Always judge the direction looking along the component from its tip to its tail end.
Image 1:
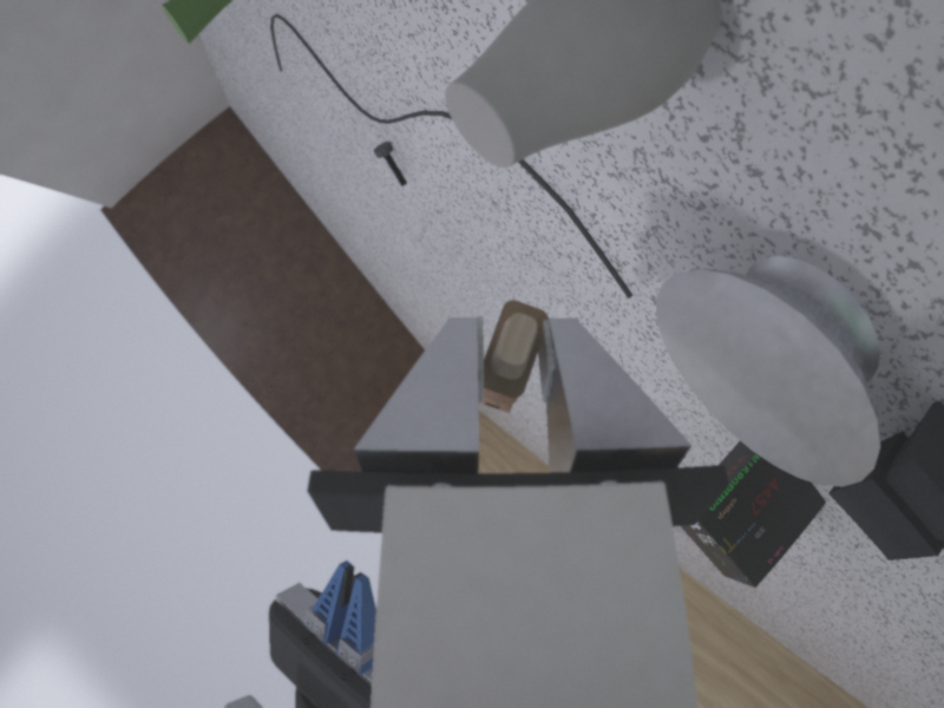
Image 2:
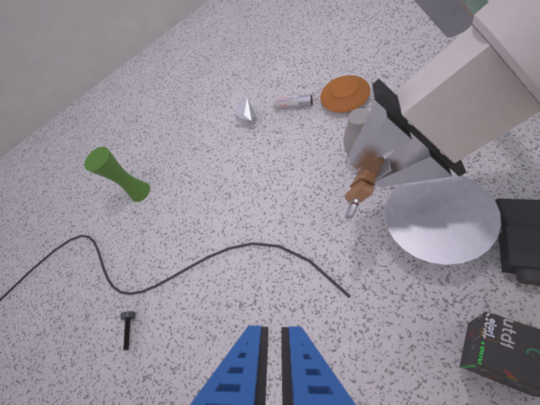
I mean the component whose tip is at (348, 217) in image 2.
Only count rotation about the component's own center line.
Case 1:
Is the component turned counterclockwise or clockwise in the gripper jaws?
Counterclockwise

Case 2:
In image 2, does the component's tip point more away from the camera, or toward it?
Toward

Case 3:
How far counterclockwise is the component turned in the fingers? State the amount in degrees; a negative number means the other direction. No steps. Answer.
+20
